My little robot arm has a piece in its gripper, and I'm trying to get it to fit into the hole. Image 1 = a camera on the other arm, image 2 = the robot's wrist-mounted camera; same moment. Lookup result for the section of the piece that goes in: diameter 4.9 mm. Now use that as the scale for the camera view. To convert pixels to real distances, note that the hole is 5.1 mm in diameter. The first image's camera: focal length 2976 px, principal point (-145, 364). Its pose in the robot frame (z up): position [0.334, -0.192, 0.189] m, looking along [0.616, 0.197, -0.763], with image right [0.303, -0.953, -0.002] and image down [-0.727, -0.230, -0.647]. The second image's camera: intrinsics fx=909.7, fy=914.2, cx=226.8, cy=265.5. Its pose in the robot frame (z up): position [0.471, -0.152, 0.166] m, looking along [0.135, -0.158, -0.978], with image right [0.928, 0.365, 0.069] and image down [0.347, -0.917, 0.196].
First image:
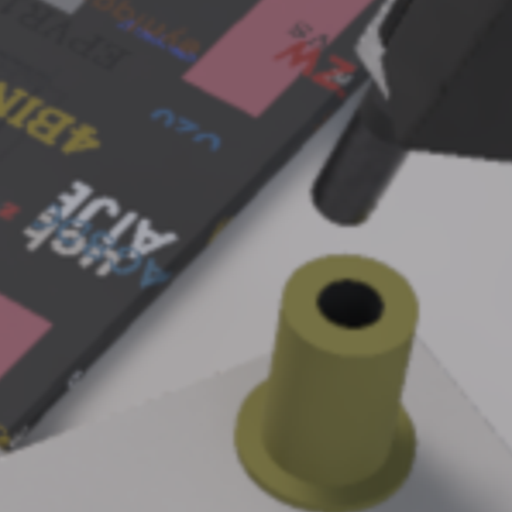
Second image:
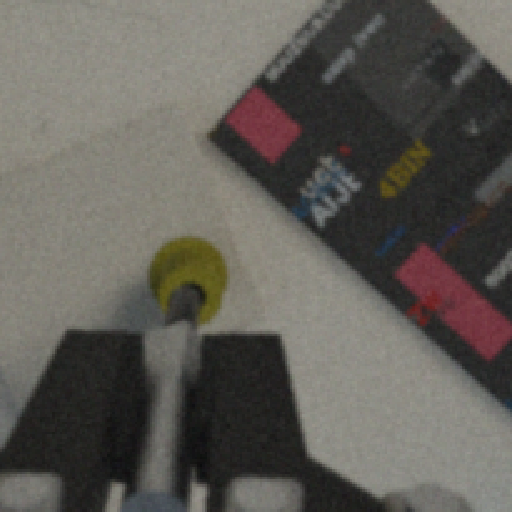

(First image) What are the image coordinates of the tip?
(340, 201)
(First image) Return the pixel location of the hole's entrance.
(350, 304)
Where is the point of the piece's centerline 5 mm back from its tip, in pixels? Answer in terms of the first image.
(366, 158)
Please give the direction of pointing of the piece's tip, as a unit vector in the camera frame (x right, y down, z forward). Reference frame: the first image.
[-0.24, 0.57, 0.79]
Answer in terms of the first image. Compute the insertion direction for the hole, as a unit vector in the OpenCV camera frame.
[0.00, 0.65, 0.76]
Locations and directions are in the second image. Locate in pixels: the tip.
(184, 300)
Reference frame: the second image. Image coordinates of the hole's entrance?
(191, 297)
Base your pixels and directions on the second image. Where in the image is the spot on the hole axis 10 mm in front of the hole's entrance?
(193, 312)
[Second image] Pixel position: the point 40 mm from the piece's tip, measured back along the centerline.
(161, 468)
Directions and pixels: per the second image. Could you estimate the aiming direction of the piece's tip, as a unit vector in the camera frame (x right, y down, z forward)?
[0.02, -0.42, 0.91]
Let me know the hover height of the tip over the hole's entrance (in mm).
12.8 mm
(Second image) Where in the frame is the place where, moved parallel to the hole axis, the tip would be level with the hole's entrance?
(183, 281)
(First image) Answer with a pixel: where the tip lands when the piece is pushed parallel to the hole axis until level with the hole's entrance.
(319, 318)
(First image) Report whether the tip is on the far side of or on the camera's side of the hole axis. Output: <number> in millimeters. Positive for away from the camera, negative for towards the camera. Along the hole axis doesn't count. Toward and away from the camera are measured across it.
-2.0
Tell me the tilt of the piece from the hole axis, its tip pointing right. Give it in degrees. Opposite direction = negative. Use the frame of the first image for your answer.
-15
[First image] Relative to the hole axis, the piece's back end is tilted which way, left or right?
right
